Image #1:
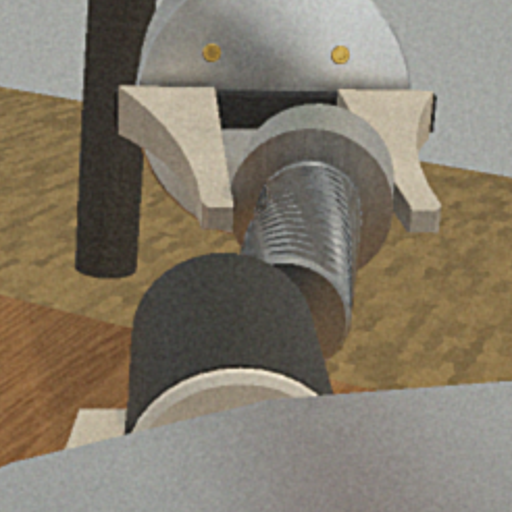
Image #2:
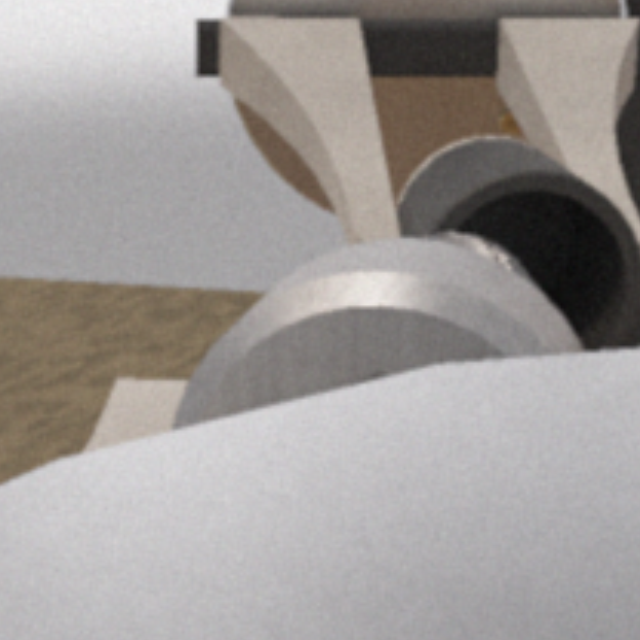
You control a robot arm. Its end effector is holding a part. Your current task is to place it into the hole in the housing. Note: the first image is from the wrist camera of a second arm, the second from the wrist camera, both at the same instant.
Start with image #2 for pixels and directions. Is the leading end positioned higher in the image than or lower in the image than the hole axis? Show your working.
Leading end at (451, 321), hole at (531, 284)
Gap along the axis ≈ 11.1 mm
Pushed straight in, it lands at (440, 301)
Its miss has a component of 17.2 px toward the bottom of the picture
Scale that way ≈ 8.71 px/mm
Offset = 17.2 / 8.71 = 2.0 mm
So: lower
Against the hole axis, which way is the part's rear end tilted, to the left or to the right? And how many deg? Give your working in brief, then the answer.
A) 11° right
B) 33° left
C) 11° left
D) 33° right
Leading end at (451, 321)
20 mm back along its center line: (435, 359)
If it were straight, that would be at (474, 365)
The difference has a component of 38.6 px to the left
At about 10.44 px/mm, that's 38.6 / 10.44 = 3.7 mm
Its rear end leans asin(3.7 / 20) = 11° that way, so its leading end points to the right
So: C
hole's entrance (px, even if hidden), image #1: (222, 336)
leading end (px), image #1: (285, 318)
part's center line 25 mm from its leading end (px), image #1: (299, 256)
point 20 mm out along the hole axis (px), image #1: (216, 282)
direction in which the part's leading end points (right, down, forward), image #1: [-0.17, 0.45, -0.88]
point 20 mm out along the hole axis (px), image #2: (562, 321)
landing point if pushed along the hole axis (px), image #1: (293, 349)
